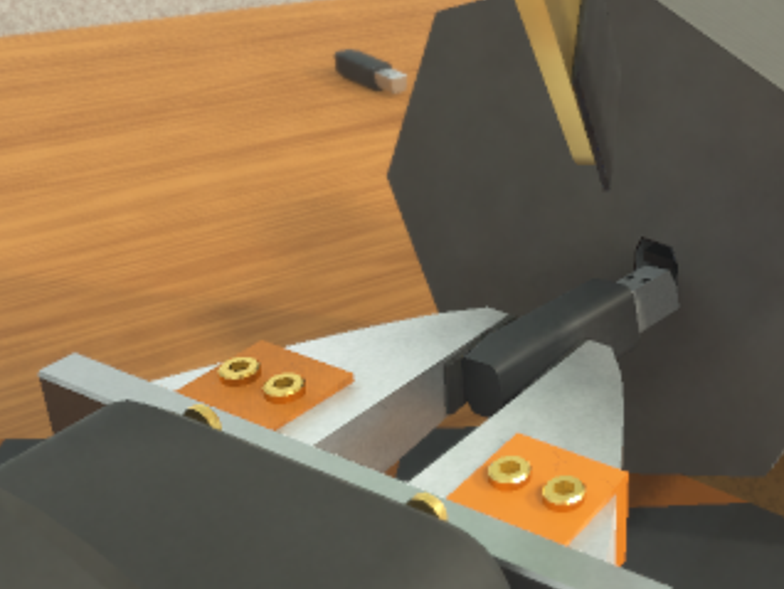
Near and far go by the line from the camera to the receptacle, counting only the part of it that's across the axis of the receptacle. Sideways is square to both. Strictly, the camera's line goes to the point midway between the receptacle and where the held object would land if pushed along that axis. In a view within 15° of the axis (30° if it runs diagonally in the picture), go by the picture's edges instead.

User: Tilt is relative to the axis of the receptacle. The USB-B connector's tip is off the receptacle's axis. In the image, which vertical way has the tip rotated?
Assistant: Down
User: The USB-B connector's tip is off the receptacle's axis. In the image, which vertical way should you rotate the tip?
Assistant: Up
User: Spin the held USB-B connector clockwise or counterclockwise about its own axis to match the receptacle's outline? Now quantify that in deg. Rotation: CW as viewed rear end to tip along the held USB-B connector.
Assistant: Clockwise, 12°
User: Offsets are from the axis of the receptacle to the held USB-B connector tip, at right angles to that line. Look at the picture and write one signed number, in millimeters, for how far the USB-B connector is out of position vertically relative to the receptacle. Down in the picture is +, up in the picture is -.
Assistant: +4 mm
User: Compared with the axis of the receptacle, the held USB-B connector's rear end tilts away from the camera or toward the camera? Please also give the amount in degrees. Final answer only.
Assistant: Away, 5°
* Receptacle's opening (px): (655, 262)
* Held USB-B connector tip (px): (660, 285)
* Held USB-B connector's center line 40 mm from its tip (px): (493, 384)
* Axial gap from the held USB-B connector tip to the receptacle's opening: 2 mm
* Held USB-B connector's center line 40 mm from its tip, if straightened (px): (519, 394)
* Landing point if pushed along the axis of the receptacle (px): (667, 280)
